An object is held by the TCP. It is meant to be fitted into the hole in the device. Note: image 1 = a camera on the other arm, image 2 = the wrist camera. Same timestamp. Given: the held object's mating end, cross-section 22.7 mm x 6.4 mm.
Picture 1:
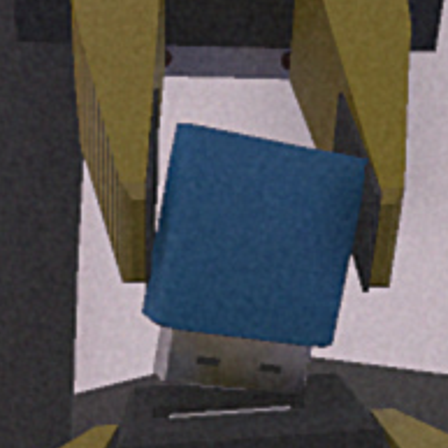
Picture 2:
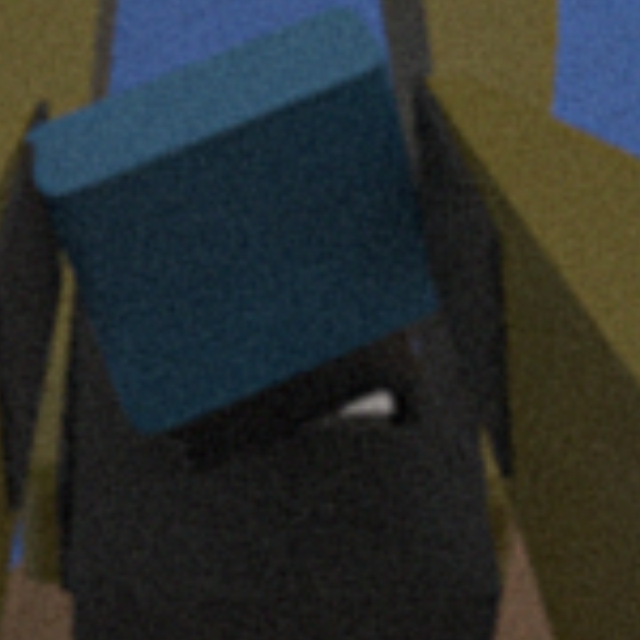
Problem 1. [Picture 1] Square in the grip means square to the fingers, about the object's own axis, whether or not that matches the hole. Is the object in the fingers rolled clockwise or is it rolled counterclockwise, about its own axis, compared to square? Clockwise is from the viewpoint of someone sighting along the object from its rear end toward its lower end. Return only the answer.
Counterclockwise
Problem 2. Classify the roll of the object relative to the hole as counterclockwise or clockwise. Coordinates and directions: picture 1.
Counterclockwise
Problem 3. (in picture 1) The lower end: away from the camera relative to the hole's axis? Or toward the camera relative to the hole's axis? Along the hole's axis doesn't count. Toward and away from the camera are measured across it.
Away
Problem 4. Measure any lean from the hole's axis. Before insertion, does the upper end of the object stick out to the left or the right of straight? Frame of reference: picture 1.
right
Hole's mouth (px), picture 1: (229, 407)
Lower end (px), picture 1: (227, 384)
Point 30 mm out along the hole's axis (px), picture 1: (216, 206)
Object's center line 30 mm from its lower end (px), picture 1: (265, 189)
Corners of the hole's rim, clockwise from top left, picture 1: (152, 407), (303, 396), (309, 407), (151, 418)
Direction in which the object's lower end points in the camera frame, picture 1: [-0.18, 0.98, 0.11]
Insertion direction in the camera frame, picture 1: [0.06, 0.99, 0.12]
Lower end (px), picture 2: (296, 400)
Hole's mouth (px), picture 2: (293, 398)
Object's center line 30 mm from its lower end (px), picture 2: (223, 162)
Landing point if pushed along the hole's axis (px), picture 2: (295, 421)
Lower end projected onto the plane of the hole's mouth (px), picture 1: (229, 402)
